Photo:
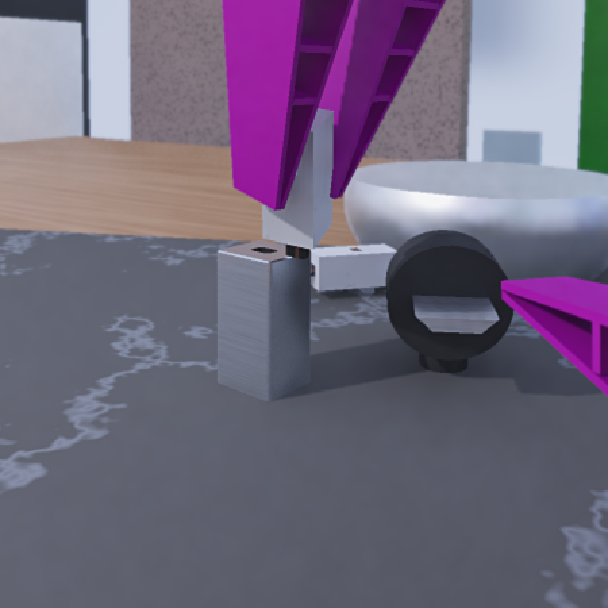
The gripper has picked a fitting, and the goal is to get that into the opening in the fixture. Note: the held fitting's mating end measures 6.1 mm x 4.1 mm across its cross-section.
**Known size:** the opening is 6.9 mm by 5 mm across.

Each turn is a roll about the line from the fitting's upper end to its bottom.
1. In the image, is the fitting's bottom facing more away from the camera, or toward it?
away
